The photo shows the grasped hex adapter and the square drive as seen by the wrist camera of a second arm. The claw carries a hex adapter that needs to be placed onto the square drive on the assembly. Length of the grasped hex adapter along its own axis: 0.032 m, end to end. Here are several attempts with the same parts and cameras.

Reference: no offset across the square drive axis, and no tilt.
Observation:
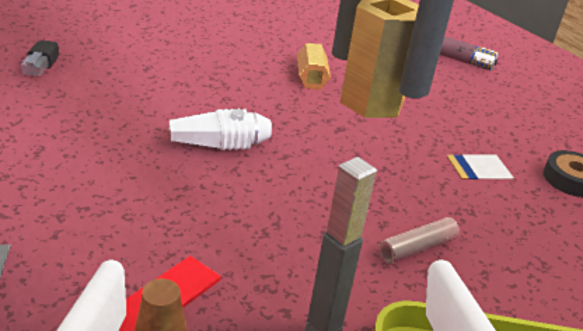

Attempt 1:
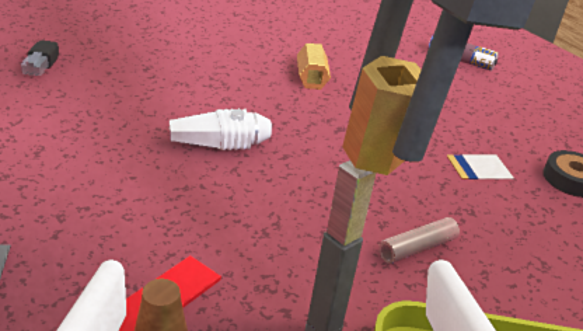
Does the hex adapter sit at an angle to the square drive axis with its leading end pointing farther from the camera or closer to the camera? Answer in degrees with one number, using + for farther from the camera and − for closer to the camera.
7
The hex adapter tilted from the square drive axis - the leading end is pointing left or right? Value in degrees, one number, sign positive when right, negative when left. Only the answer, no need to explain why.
-3
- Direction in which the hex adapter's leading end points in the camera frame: [-0.13, 0.73, 0.67]

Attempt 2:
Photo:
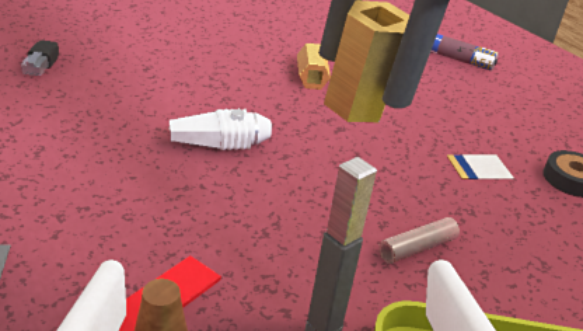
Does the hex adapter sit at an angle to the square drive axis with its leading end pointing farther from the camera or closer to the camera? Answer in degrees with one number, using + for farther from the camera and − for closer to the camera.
4
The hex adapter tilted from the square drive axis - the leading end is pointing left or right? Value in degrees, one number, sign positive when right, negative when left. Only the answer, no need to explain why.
-5
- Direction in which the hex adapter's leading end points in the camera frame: [-0.18, 0.75, 0.63]

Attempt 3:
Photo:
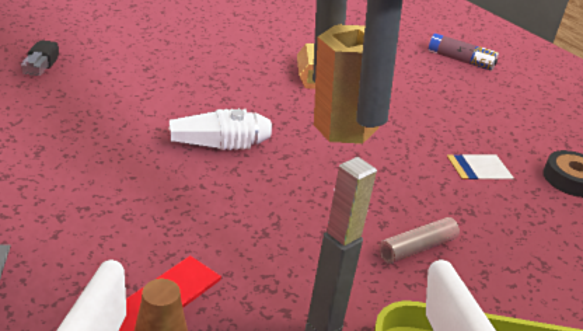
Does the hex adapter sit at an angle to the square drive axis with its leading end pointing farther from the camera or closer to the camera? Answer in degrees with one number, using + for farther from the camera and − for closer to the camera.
2
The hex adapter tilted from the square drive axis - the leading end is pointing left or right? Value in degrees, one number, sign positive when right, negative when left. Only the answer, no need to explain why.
5
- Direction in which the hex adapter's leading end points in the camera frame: [-0.01, 0.80, 0.60]
